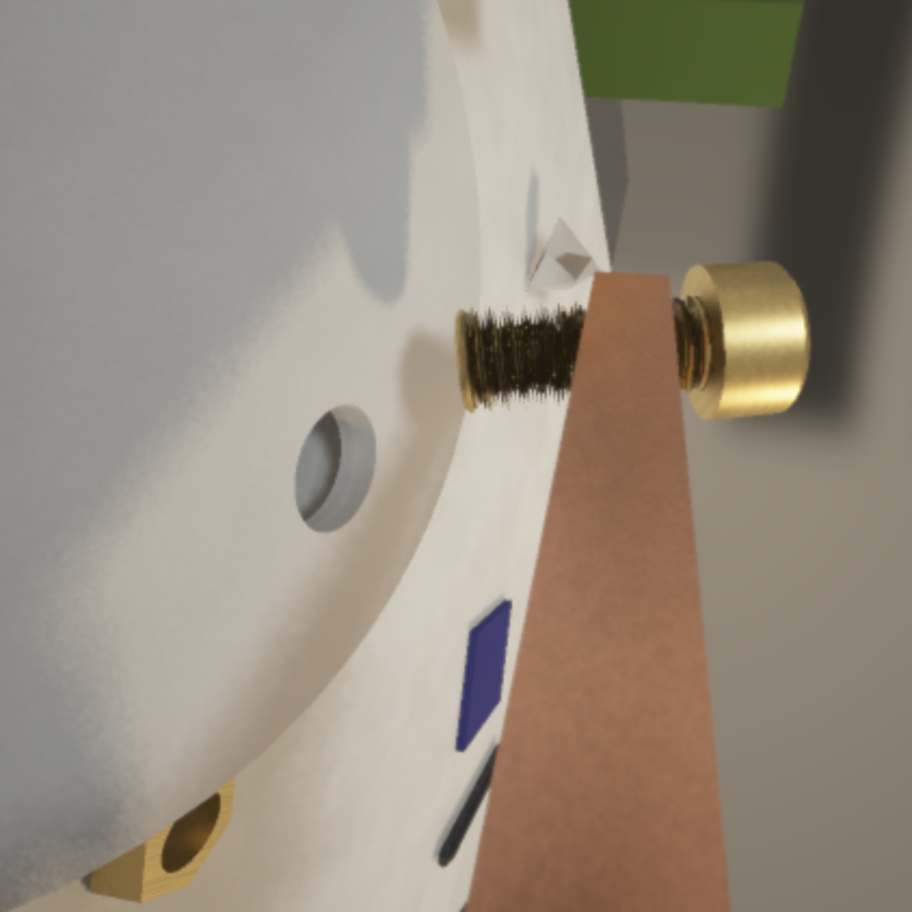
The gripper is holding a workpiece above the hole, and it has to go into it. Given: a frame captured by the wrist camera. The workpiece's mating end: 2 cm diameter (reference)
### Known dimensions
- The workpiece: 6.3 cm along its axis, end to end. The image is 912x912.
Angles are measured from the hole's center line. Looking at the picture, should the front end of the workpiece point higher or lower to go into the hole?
higher
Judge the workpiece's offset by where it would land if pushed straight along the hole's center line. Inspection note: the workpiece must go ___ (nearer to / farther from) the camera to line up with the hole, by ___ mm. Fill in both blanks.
Nearer to, 9.9 mm
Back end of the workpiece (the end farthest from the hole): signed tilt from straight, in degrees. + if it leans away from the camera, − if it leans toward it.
16°
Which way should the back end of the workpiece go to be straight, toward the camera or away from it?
Toward the camera, by 16°.
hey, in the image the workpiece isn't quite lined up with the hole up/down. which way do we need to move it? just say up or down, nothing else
down
